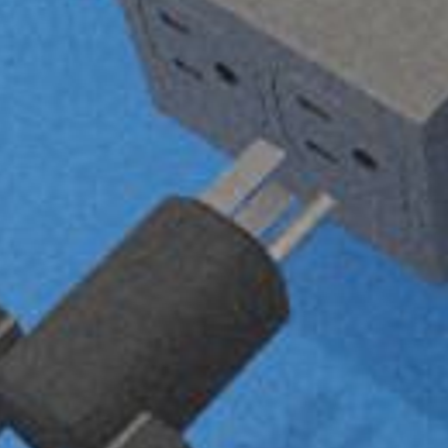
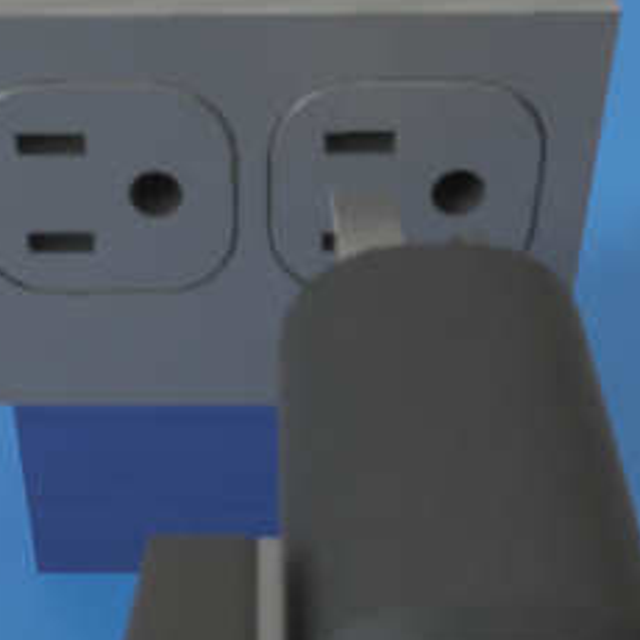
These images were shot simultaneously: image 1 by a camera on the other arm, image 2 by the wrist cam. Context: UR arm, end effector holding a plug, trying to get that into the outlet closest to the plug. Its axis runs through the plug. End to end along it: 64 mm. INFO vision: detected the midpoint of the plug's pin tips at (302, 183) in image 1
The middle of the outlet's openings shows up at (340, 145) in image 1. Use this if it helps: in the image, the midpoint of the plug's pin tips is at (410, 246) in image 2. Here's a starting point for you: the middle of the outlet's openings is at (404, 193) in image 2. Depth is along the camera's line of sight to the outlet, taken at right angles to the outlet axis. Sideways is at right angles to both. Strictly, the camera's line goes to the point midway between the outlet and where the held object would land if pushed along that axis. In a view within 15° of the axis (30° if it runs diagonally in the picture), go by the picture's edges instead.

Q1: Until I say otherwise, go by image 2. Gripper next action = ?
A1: It's lined up and straight, so guide it straight in.
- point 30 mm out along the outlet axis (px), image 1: (228, 260)
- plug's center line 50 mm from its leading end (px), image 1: (107, 383)
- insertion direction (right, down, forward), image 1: [0.61, -0.71, 0.34]
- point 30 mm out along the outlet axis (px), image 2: (427, 366)
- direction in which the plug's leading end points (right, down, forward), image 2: [0.02, -0.65, 0.76]
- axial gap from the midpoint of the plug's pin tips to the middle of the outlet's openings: 10.2 mm
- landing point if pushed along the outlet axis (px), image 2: (403, 193)
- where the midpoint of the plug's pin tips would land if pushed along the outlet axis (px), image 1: (339, 144)

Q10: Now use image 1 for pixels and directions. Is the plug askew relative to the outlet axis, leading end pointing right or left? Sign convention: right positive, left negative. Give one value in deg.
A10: 0

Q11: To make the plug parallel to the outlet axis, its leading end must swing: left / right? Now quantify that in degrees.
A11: 0°
